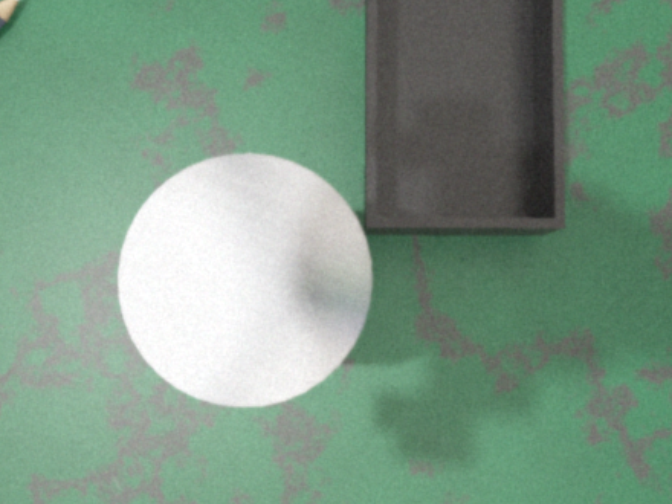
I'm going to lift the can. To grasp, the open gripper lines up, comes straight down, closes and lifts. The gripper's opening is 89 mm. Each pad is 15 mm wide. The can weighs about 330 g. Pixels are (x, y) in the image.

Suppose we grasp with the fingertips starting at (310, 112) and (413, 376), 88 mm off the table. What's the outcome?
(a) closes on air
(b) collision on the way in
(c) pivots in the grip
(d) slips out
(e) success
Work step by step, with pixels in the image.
Way in: clear.
The fingers overlap it by 34 mm from their tips.
They meet a corner or a slope.
That's too steep for friction to hold.
Answer: d
